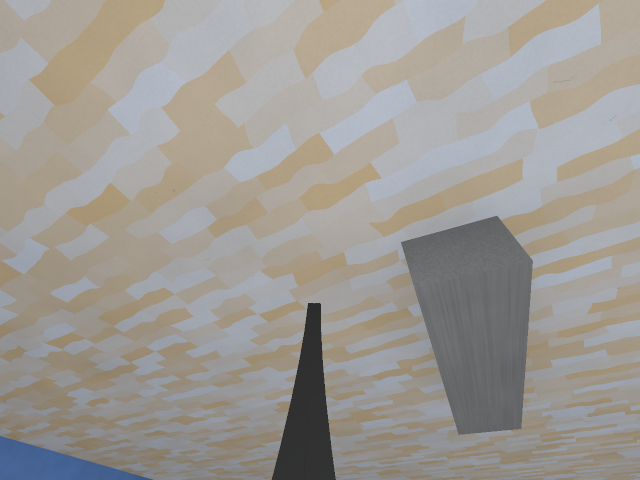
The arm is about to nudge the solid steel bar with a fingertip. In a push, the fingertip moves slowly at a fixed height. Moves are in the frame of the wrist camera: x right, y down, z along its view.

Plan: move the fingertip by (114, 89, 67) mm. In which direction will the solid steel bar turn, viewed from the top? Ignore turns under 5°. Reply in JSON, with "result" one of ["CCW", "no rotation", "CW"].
{"result": "CCW"}
